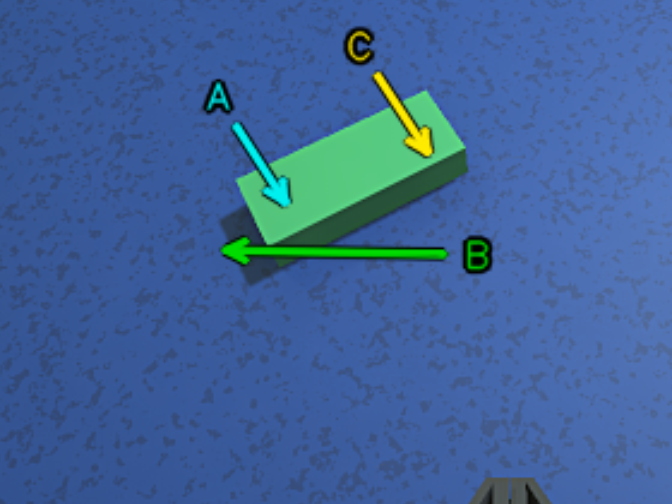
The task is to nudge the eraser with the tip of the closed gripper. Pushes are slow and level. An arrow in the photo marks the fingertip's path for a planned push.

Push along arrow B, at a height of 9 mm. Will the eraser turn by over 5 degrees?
Yes
